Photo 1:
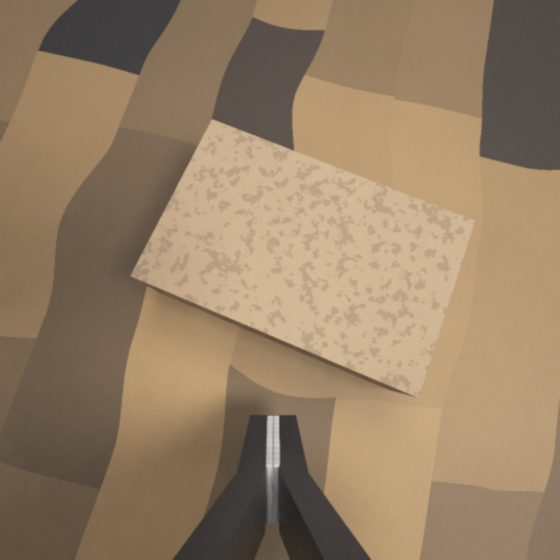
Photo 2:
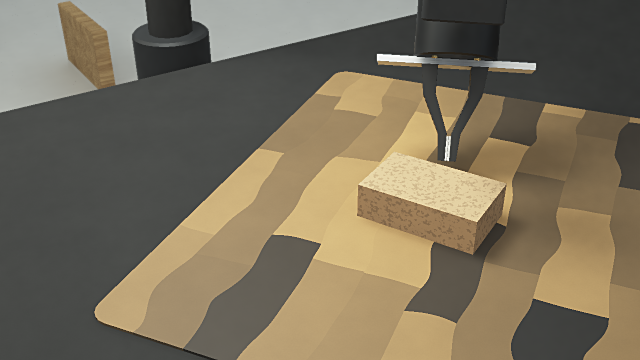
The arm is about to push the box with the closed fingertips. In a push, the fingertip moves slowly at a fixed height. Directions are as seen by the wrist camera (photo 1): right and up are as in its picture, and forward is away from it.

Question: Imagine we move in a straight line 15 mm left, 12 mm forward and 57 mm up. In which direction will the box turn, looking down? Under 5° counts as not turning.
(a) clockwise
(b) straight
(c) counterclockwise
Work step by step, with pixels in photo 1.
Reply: The push goes from (272, 441) to (232, 263).
In photo 1, it goes mostly up.
The center of mass is at (303, 259).
The push's line passes left of the center of mass.
Pushing up, left of the center of mass, turns it clockwise.
Answer: a

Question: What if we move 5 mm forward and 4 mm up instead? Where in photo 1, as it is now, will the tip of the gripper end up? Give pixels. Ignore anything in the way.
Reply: (273, 423)
